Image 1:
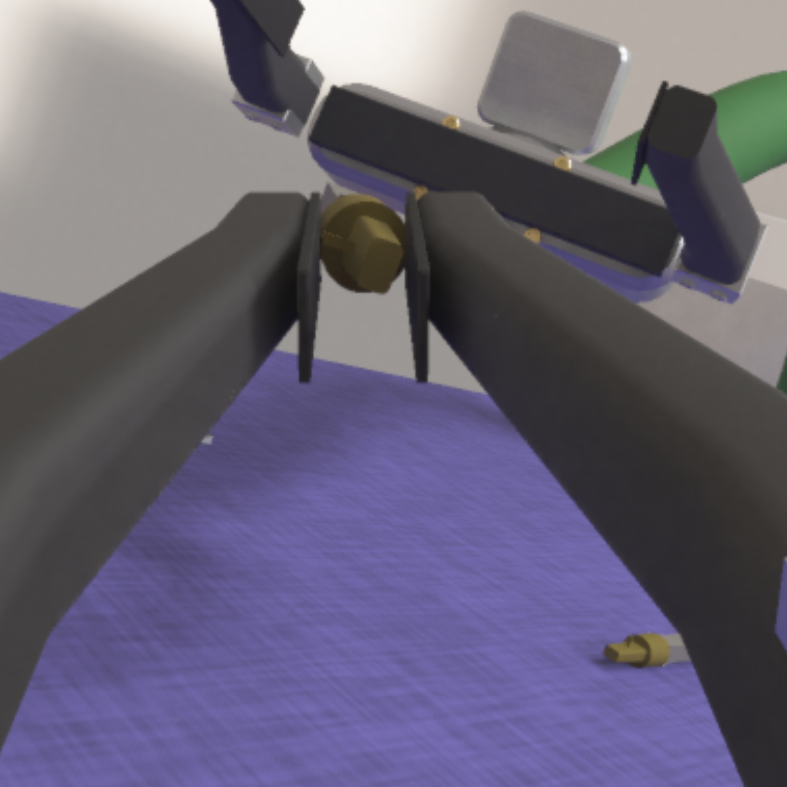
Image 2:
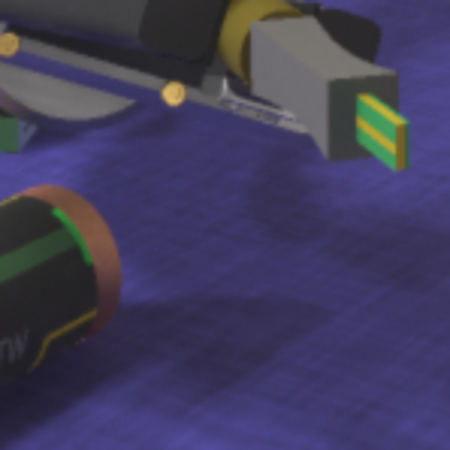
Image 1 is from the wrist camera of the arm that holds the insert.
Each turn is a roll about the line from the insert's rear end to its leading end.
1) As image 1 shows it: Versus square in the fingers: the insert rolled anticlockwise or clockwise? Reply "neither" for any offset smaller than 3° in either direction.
Clockwise
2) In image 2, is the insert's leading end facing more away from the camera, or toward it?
Toward
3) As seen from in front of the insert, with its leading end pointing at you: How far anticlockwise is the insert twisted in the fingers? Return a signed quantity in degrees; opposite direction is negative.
21
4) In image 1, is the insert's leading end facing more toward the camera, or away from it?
Away
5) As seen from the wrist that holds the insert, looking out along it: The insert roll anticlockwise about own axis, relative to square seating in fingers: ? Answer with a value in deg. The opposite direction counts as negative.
-21
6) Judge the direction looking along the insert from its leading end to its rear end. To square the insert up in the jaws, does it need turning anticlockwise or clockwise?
Clockwise
